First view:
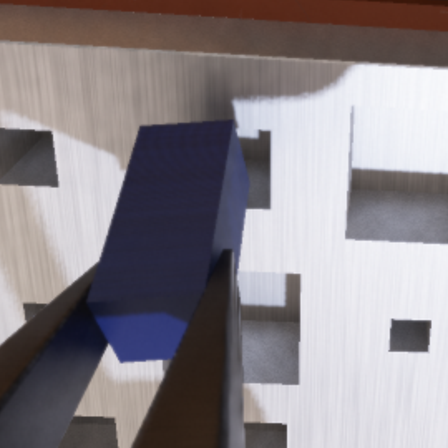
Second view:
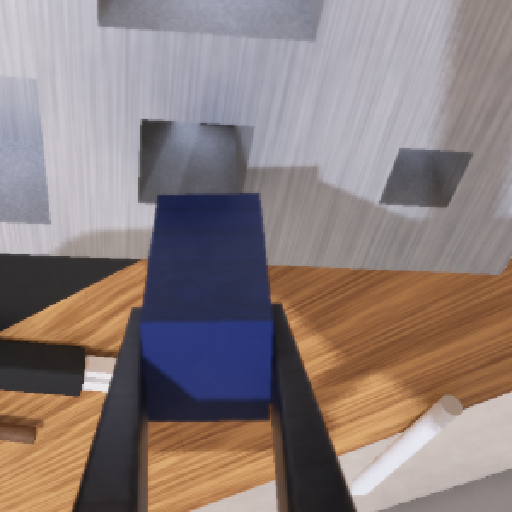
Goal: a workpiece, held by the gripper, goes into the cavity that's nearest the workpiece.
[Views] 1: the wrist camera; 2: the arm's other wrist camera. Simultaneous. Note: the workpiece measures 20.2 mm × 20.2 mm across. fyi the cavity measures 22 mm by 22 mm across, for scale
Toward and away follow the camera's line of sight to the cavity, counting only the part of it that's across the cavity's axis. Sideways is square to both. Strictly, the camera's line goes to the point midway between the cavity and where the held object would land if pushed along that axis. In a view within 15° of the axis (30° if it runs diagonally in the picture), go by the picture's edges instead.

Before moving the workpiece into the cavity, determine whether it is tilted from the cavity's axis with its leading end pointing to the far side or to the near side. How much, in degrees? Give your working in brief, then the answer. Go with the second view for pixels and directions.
If it were straight, the workpiece would be seen about 47° from end-on
It's seen about 28° from end-on
Its rear end leans 47 - 28 = 19° to the near side, so its leading end points to the far side
=> 19° to the far side

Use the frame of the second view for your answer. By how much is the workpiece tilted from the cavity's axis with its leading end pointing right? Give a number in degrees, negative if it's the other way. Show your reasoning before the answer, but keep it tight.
Leading end at (209, 239)
30 mm back along its center line: (208, 322)
If it were straight, that would be at (214, 360)
The difference has a component of 5.1 px left
At about 5.6 px/mm, that's 5.1 / 5.6 = 0.9 mm
Its rear end leans asin(0.9 / 30) = 2° that way, so its leading end points right
=> +2

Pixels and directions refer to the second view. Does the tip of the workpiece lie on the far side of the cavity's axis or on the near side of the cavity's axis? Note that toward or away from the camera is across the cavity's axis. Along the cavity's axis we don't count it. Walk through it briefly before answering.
The second view: leading end at (209, 239), cavity at (193, 166)
The first view: leading end at (197, 155), cavity at (225, 168)
Let g be the gap along the axis, d the offset away from the second view's camera, and s the offset to the right in the second view
s ≈ 2.8 mm
In the second view it looks 14.5 mm out along the axis: 0.67 g + 0.74 d - 0.01 s = 14.5
In the first view it looks -0.4 mm out along the axis: 0.5 g - 0.76 d + 0.42 s = -0.4
Solving: g = 11.2 mm, d = 9.5 mm
=> Far side

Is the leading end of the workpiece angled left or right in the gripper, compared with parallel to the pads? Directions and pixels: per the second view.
Right

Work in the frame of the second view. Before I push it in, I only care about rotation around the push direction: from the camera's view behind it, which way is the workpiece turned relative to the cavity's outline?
Counterclockwise

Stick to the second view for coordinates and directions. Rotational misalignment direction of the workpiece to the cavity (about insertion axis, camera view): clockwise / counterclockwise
counterclockwise

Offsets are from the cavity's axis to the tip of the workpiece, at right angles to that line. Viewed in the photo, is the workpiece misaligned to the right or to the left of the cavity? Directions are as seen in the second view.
Right

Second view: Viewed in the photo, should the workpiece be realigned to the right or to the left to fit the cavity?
Left
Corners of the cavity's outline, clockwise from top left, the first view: (178, 125), (271, 130), (271, 209), (182, 205)
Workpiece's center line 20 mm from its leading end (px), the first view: (182, 224)
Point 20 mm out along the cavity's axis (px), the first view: (206, 211)
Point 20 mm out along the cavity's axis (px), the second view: (195, 239)
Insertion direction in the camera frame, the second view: [-0.03, -0.83, 0.56]
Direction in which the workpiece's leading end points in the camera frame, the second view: [0.01, -0.60, 0.80]
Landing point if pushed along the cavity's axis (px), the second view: (208, 200)
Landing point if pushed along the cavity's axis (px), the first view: (208, 134)
